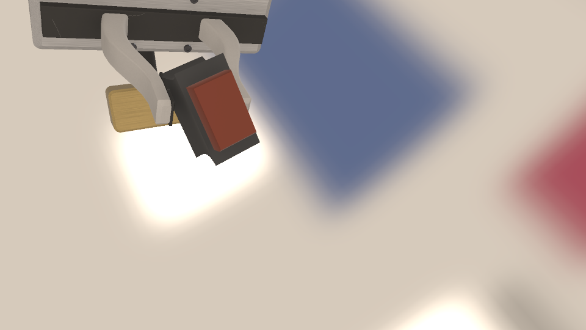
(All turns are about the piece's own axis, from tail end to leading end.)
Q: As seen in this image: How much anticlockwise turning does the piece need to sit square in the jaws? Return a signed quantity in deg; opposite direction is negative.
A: -23
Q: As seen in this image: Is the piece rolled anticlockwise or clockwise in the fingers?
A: Anticlockwise
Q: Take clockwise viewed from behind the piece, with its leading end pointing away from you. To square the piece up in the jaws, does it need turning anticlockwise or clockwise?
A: Anticlockwise
